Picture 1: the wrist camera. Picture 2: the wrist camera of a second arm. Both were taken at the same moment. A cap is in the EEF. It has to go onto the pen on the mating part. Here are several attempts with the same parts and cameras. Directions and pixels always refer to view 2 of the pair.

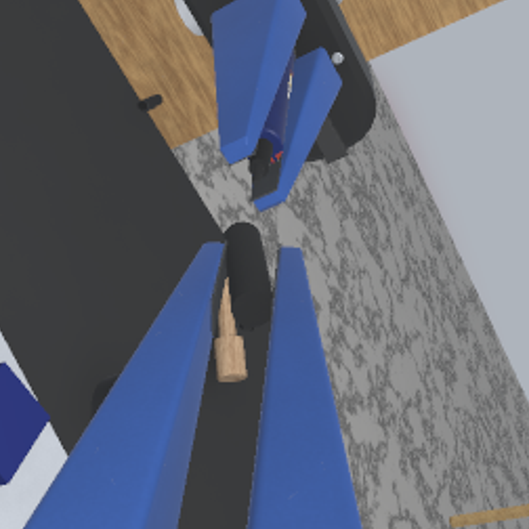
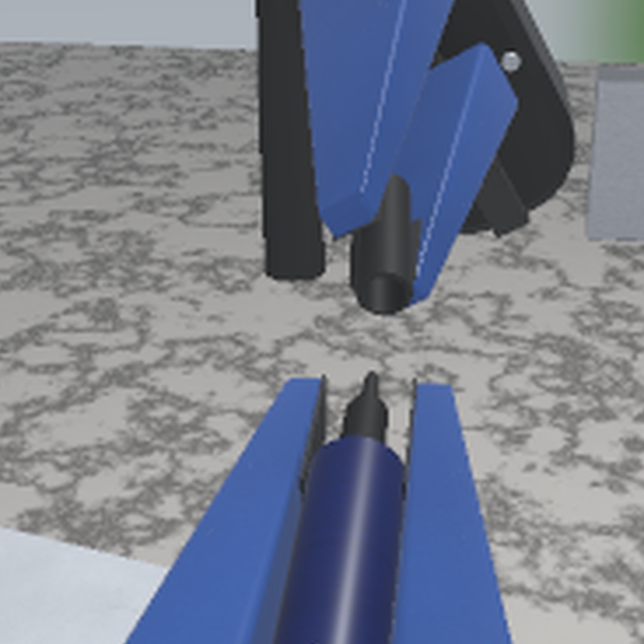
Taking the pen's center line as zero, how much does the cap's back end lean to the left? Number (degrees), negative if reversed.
5
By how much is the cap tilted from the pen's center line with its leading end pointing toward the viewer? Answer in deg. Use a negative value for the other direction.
-10
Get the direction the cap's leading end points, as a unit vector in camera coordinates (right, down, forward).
[0.02, 0.67, -0.75]

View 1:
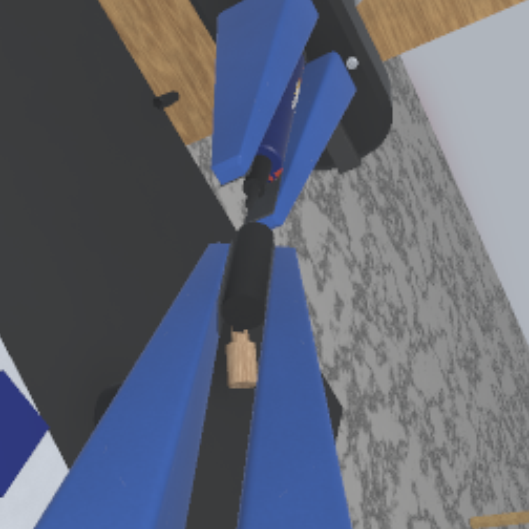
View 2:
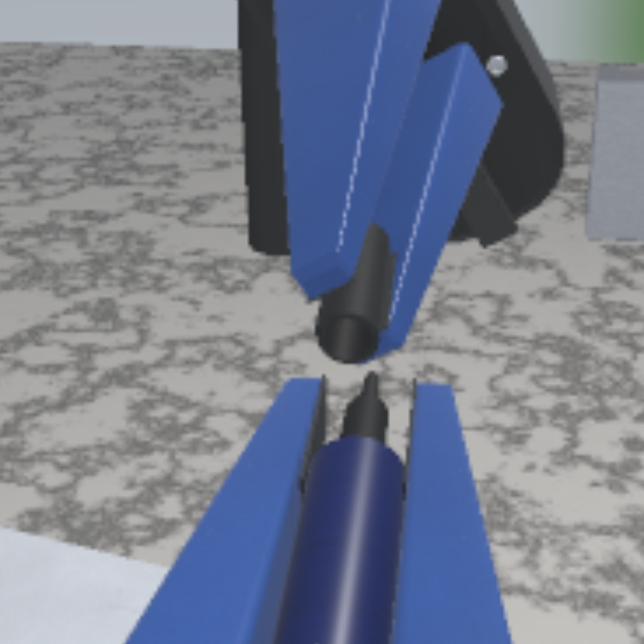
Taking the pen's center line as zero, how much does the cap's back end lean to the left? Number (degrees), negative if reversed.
1
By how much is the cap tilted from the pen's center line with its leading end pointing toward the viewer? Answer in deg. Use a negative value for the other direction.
-2
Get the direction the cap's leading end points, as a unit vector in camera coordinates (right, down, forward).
[-0.04, 0.56, -0.83]

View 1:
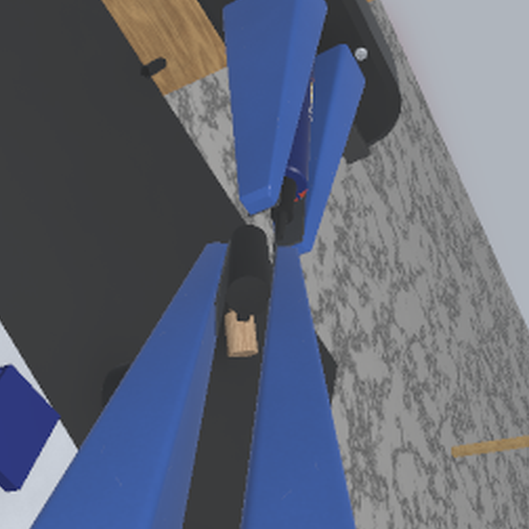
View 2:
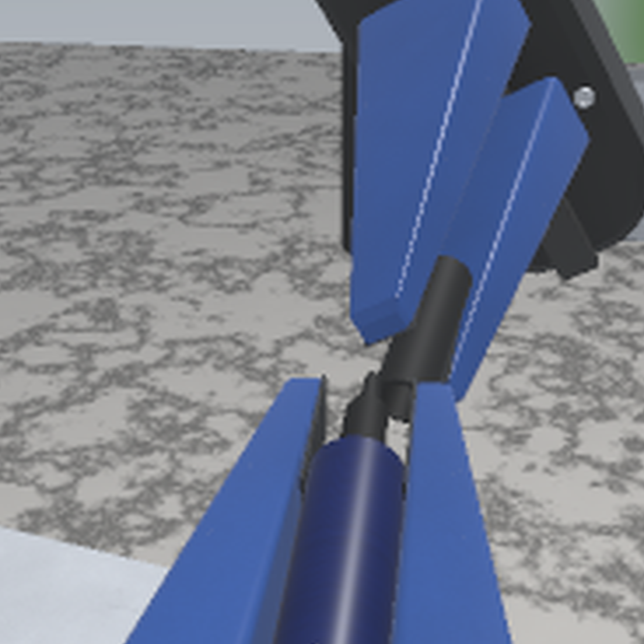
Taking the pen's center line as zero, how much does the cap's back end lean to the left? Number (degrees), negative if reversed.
-9
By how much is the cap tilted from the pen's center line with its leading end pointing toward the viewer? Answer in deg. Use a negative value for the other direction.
-14
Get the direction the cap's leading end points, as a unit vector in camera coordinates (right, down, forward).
[-0.24, 0.68, -0.70]
